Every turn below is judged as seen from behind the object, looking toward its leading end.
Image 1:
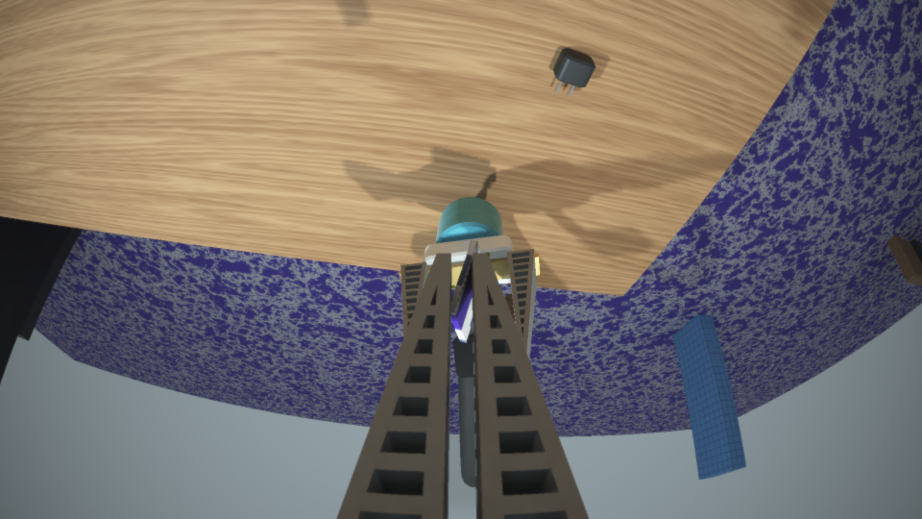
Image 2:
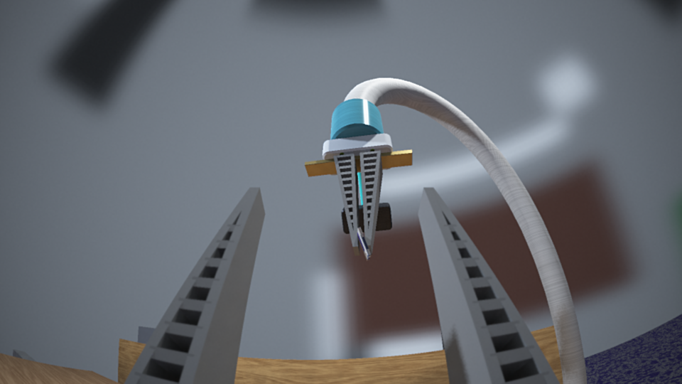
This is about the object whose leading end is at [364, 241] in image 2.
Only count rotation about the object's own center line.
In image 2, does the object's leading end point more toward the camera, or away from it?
Toward
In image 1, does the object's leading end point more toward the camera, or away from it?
Away
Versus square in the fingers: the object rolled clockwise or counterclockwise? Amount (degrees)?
17° clockwise
